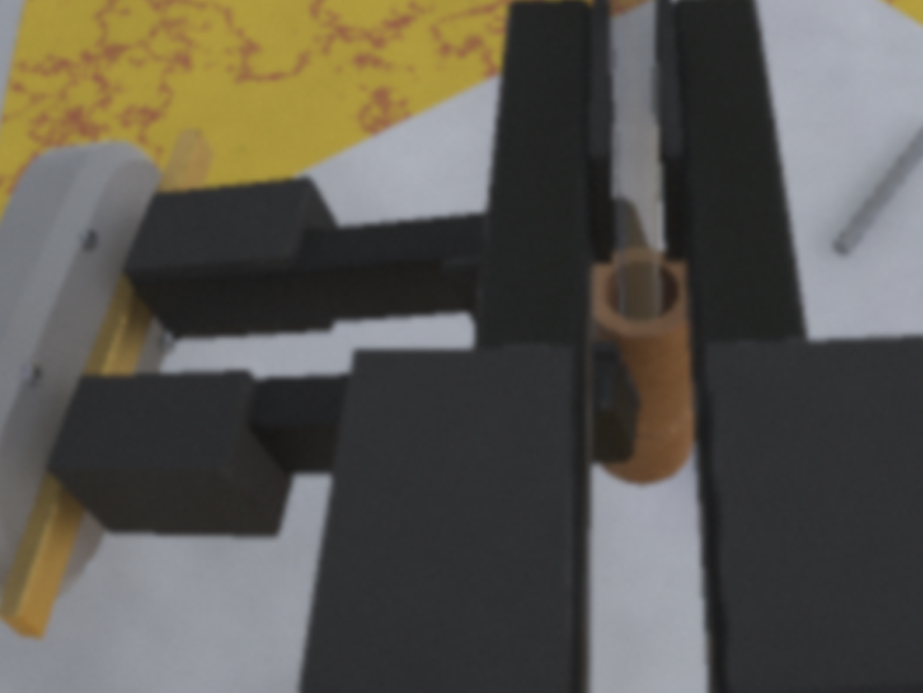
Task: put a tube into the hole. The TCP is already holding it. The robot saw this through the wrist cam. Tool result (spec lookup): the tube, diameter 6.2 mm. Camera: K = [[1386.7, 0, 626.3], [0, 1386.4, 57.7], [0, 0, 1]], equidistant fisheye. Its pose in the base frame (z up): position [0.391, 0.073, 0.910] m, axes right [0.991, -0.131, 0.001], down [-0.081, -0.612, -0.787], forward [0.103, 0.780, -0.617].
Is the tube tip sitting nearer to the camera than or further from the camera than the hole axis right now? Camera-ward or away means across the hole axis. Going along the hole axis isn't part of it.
nearer
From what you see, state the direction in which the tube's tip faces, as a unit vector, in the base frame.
[0.02, -0.05, -1.00]
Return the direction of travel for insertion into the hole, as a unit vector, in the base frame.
[0.02, 0.07, -1.00]
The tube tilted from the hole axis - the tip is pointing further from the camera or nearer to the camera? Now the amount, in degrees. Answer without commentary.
nearer, 6°
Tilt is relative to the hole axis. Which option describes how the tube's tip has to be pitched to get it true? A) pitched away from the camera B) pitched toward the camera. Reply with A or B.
A
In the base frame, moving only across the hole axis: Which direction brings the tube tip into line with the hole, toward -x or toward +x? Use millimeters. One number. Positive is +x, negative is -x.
2.0
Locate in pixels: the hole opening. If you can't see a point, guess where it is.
(641, 290)
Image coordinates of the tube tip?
(639, 311)
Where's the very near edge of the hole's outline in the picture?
(641, 320)
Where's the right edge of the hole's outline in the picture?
(679, 289)
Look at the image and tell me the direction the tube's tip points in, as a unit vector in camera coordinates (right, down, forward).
[0.02, 0.81, 0.58]
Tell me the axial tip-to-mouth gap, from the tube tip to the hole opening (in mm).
11.1 mm
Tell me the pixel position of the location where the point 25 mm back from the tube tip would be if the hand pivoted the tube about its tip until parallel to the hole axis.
(638, 206)
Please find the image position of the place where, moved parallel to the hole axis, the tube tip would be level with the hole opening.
(640, 352)
